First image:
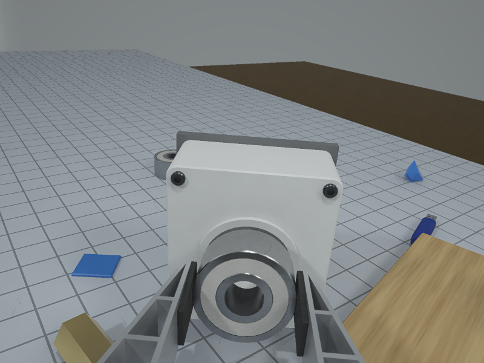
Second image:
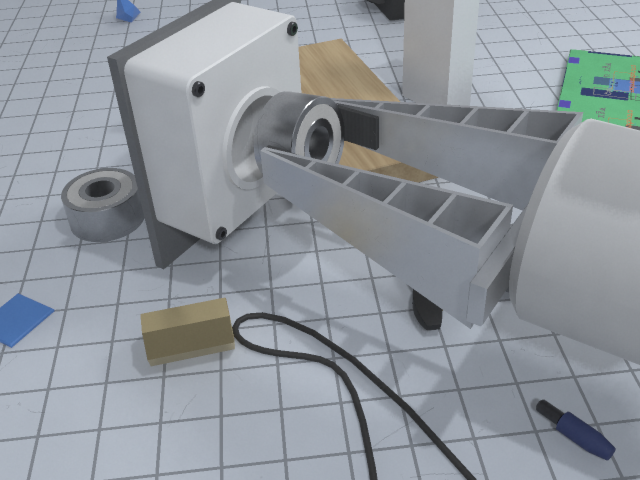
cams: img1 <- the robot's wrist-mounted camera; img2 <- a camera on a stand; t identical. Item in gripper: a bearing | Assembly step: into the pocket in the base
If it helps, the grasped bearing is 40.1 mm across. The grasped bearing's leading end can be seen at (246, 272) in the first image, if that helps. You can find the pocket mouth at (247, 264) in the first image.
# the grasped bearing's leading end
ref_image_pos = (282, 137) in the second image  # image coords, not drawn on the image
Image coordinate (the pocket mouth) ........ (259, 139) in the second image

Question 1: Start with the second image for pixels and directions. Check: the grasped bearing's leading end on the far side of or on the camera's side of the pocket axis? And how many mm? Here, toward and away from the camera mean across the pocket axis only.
3.2 mm to the camera's side
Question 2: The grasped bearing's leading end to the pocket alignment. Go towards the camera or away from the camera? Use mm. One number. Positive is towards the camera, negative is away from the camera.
-3.2
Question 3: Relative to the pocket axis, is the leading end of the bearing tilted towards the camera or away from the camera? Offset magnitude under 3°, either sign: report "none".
away
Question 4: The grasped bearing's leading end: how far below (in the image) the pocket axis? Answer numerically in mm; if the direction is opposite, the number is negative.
-4.1
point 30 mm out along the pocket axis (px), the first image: (243, 309)
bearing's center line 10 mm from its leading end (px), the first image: (245, 285)
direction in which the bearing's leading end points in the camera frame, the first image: [0.06, -0.29, 0.96]
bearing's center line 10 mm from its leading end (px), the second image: (300, 140)
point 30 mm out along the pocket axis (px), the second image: (314, 157)
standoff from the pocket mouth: 13.2 mm
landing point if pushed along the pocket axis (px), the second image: (258, 129)
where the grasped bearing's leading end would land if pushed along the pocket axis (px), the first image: (248, 255)
